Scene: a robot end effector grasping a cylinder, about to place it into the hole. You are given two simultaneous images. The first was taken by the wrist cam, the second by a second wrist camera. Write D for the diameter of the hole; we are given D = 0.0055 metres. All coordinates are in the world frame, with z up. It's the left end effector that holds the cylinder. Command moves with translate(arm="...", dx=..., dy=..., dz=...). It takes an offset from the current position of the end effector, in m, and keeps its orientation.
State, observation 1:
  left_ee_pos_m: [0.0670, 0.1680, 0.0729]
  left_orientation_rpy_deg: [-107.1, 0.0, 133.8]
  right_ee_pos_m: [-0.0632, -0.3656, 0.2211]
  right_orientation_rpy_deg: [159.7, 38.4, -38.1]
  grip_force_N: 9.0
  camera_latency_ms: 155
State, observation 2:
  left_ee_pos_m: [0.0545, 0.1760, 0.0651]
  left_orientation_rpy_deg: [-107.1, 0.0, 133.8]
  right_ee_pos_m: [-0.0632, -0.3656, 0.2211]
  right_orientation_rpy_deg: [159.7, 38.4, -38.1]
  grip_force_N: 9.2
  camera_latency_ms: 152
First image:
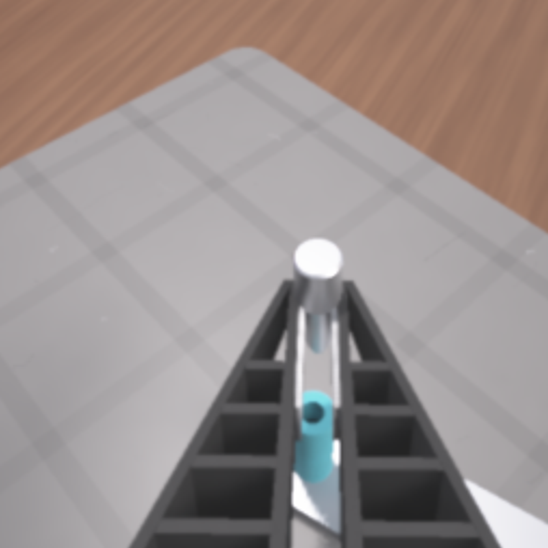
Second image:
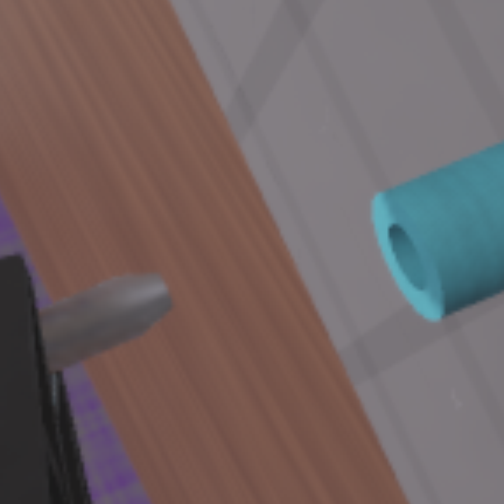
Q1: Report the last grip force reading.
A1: 9.2 N
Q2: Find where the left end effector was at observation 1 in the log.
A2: [0.0670, 0.1680, 0.0729]
